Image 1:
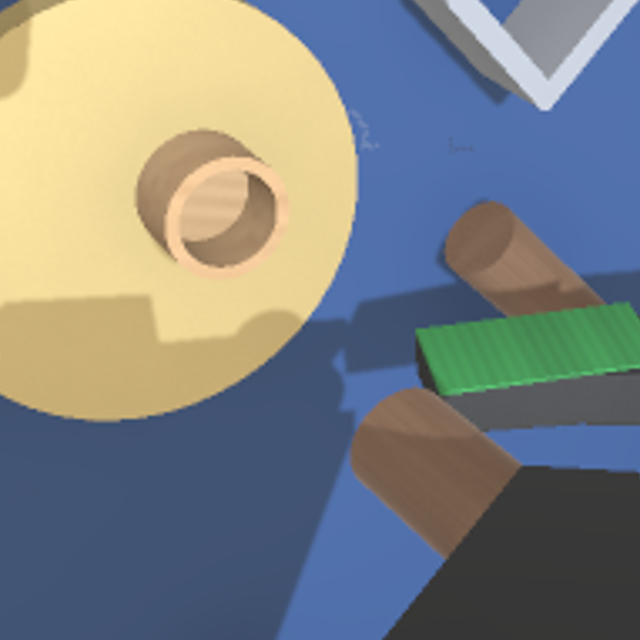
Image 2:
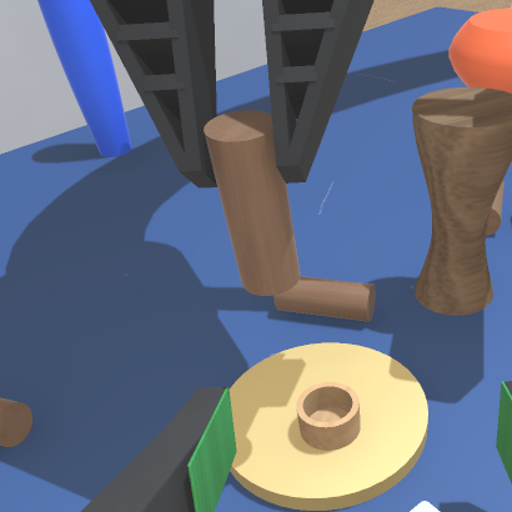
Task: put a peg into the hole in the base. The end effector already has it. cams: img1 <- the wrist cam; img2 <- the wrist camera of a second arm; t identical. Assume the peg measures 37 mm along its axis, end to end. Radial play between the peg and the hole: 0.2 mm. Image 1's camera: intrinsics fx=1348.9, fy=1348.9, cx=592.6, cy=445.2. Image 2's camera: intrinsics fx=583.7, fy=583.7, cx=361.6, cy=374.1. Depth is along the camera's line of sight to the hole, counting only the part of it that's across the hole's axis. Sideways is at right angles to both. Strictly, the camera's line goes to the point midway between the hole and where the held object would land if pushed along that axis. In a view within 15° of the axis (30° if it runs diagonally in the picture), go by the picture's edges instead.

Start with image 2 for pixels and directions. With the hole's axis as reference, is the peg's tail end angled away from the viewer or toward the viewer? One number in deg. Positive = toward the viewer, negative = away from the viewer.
+3.3

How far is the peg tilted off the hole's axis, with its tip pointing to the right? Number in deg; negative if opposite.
+1.3

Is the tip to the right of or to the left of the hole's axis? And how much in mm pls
left, 10 mm

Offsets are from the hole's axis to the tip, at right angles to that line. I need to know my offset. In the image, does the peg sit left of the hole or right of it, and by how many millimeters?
Left of it, 10 mm
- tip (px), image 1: (398, 438)
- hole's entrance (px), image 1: (229, 219)
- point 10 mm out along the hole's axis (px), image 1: (261, 249)
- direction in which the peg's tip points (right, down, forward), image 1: [-0.65, -0.49, 0.58]
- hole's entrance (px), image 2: (327, 403)
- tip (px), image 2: (270, 277)
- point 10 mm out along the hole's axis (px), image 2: (325, 379)
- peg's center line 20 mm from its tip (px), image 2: (255, 202)
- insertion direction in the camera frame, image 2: [0.04, 0.73, 0.68]
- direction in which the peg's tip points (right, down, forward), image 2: [0.05, 0.69, 0.73]
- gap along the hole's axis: 45 mm
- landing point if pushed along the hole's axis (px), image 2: (292, 405)
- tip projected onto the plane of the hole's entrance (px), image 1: (239, 283)

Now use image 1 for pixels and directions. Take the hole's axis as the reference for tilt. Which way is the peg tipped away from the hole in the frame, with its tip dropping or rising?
dropping

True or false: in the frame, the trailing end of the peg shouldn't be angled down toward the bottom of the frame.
False
